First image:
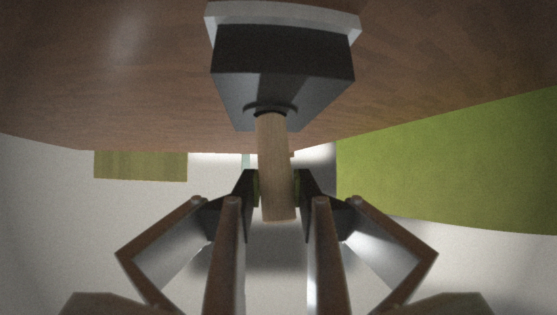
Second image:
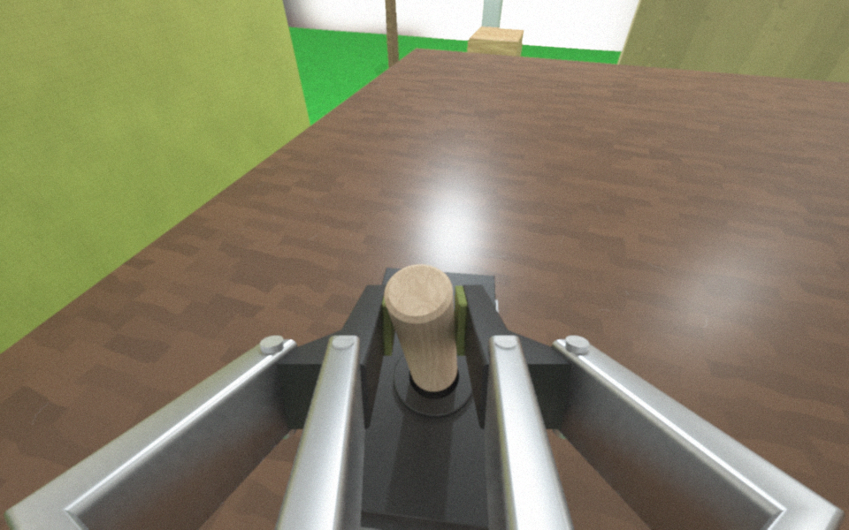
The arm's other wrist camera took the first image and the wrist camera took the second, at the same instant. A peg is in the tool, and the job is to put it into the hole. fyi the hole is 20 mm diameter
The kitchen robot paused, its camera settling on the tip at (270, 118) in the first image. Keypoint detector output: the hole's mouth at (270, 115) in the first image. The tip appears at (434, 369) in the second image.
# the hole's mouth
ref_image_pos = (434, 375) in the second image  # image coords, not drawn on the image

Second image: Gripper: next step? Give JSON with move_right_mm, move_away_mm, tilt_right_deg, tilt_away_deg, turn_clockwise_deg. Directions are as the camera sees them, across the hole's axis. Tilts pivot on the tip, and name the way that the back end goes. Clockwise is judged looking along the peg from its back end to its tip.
{"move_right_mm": 0.0, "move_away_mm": -1.6, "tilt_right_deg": 5, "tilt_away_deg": 11, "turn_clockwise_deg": 0}
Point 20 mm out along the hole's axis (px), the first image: (269, 148)
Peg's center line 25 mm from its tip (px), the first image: (273, 159)
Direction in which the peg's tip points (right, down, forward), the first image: [-0.09, -0.96, 0.26]
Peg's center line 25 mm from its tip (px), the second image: (428, 343)
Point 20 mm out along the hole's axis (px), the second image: (435, 346)
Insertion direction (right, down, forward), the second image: [0.00, 0.72, 0.69]
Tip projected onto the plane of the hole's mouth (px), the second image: (434, 371)
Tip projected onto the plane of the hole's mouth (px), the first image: (270, 115)

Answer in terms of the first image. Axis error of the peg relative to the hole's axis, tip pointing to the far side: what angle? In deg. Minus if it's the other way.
11
